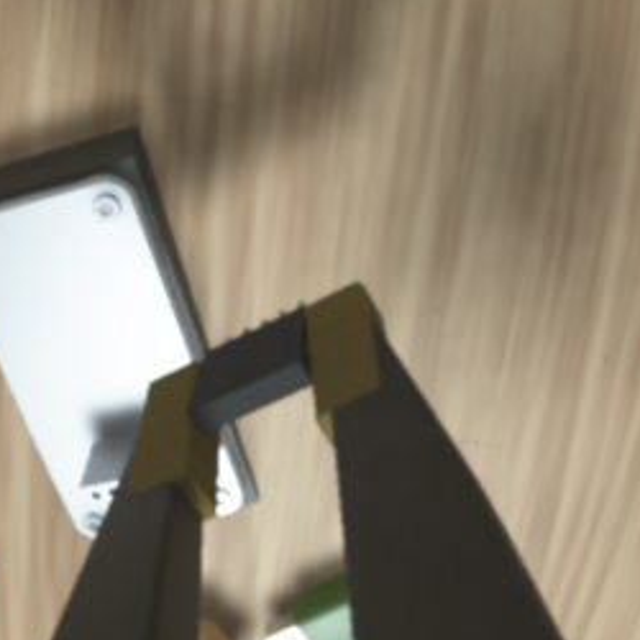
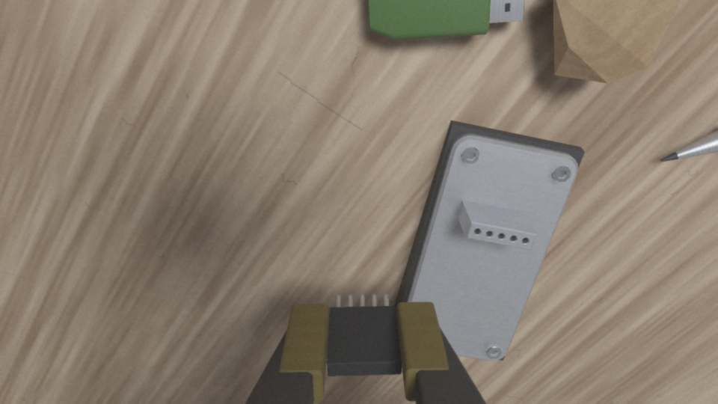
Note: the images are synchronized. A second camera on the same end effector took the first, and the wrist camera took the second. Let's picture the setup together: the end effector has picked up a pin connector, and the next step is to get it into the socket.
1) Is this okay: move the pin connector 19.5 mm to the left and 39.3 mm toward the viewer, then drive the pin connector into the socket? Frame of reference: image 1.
No. That move goes the wrong way. Swing the pin connector's rear end 5° to the right and 3° away from the viewer, pivoting on its tip. Roll it 13° clockwise, as seen from its rear end. Move the pin connector 19.5 mm to the left and 39.3 mm away from the viewer. Then guide it straight in.
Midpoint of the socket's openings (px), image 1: (130, 489)
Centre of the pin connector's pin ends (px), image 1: (264, 322)
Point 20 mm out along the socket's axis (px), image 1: (115, 557)
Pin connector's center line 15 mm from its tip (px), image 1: (257, 359)
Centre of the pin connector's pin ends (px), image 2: (362, 296)
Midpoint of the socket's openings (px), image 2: (501, 236)
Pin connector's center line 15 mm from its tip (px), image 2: (363, 331)
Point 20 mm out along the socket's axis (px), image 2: (520, 273)
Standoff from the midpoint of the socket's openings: 0.4 mm
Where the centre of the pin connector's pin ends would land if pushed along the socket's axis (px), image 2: (362, 295)
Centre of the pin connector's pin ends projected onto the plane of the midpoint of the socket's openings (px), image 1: (264, 321)
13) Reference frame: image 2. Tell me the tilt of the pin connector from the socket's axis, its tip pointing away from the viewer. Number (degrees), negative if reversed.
-6
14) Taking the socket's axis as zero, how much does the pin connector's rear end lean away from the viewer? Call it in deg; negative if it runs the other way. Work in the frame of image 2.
6
